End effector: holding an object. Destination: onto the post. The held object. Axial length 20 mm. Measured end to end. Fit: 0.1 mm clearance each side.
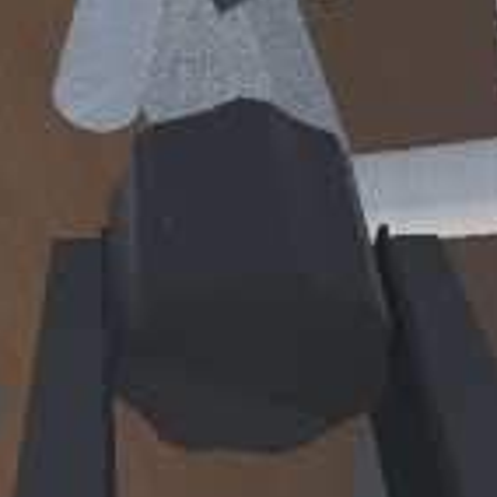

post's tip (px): (96, 98)
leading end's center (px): (229, 195)
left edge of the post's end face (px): (53, 90)
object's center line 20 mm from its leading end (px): (252, 367)
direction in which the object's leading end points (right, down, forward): [0.00, -0.71, 0.71]
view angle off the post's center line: 43°
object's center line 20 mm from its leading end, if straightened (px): (205, 380)
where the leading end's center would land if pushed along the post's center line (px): (242, 99)
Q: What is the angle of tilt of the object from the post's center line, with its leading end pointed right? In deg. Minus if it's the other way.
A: -9
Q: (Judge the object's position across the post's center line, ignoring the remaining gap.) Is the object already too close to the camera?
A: Yes
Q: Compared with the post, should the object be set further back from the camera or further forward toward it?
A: Further back
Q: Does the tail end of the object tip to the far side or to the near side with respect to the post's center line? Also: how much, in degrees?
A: near side, 7°
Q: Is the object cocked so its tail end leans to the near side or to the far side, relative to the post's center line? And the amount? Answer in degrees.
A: near side, 7°
